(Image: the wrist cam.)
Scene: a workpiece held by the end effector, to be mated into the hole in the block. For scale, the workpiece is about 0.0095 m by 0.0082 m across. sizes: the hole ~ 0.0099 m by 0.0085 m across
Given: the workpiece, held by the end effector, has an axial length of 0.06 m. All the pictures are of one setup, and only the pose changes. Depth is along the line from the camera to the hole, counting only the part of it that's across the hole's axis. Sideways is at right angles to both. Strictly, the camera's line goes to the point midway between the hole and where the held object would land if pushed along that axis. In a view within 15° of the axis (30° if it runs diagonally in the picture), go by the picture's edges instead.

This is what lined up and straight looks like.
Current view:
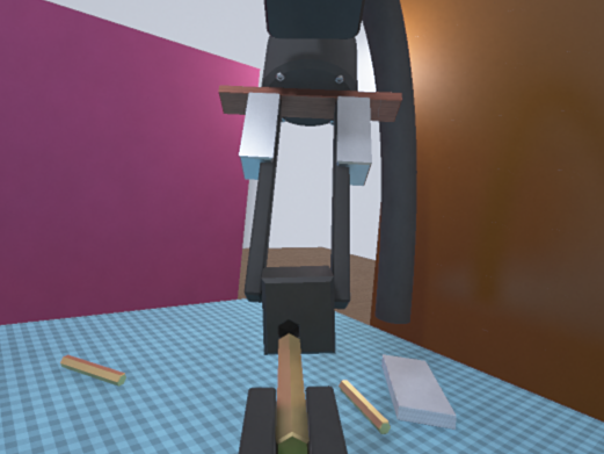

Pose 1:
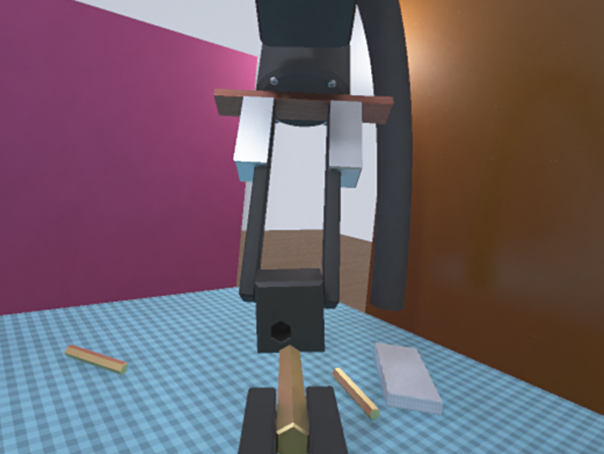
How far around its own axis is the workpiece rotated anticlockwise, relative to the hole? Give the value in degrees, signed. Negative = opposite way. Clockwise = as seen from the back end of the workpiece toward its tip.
-4
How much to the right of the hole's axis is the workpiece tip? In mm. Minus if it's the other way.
3.6
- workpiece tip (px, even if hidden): (289, 356)
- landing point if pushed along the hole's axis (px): (288, 330)
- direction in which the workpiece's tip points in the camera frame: [0.02, 0.08, 1.00]

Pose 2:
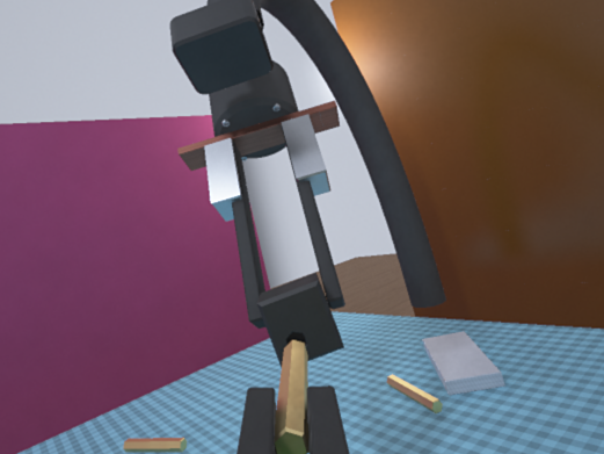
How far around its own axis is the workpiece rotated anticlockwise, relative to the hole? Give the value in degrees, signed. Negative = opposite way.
-5
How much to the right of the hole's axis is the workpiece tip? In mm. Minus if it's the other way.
-0.3
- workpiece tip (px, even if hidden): (295, 351)
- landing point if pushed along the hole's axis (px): (295, 327)
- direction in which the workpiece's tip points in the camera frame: [0.07, 0.03, 1.00]

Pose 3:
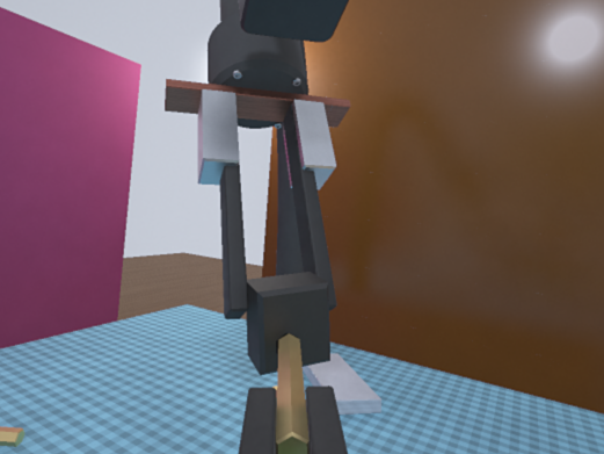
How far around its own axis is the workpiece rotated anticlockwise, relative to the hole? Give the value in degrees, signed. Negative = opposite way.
0
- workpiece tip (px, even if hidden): (289, 344)
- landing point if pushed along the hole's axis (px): (287, 342)
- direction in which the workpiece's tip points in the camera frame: [0.02, -0.03, 1.00]

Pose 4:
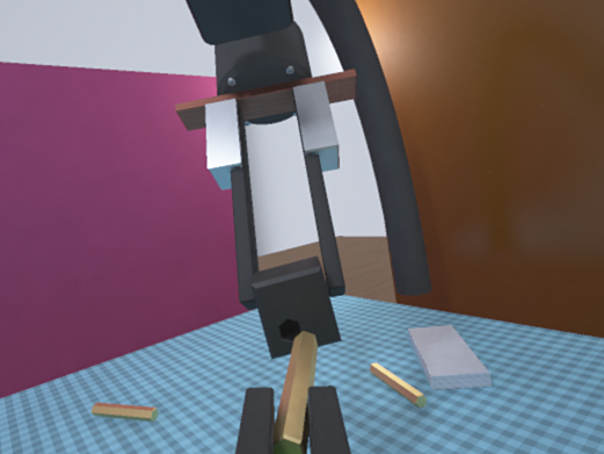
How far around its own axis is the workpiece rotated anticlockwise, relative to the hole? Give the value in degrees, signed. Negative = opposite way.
-1
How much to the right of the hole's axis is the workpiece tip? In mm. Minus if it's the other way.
6.2
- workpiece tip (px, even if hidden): (306, 341)
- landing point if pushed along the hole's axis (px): (304, 330)
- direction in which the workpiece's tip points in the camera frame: [0.15, -0.06, 0.99]

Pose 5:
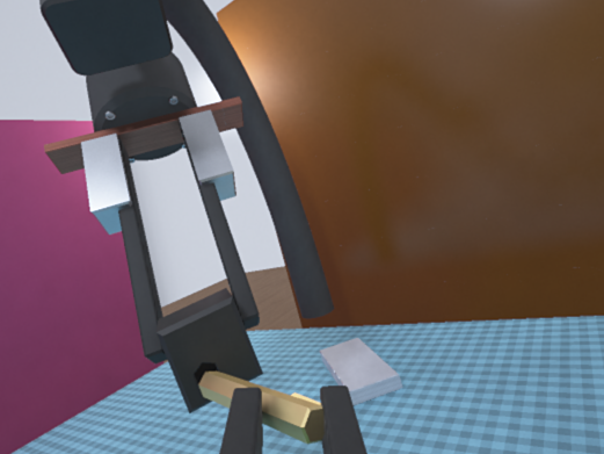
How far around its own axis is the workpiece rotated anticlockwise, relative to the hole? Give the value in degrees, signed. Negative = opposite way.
1
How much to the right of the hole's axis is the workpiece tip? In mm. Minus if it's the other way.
0.3
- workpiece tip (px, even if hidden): (209, 383)
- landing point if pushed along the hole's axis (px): (208, 379)
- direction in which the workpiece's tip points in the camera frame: [-0.59, 0.22, 0.78]

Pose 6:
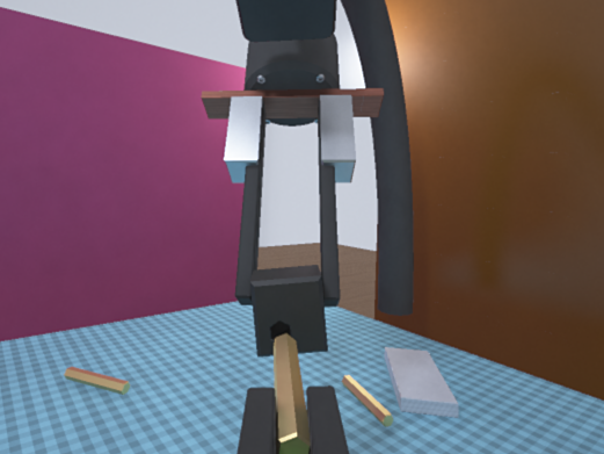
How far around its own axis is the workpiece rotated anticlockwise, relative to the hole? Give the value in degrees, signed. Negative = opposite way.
-14
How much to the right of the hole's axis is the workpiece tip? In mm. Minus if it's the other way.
1.7
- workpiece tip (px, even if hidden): (284, 344)
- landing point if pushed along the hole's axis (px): (284, 329)
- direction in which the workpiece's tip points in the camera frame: [-0.02, -0.03, 1.00]

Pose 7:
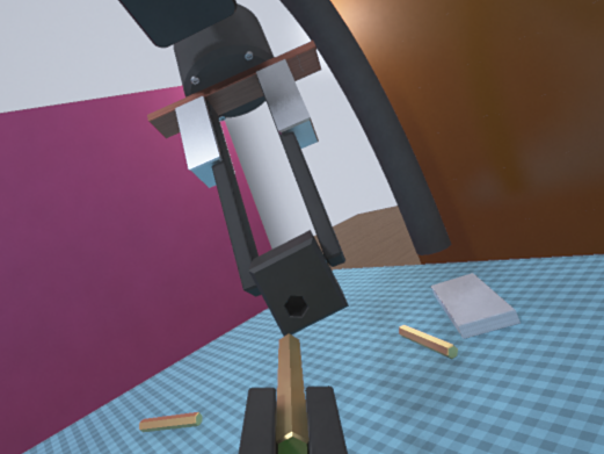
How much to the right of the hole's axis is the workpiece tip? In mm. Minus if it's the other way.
-3.0
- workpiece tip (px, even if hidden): (289, 344)
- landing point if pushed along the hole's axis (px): (289, 331)
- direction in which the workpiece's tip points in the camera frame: [0.02, -0.03, 1.00]
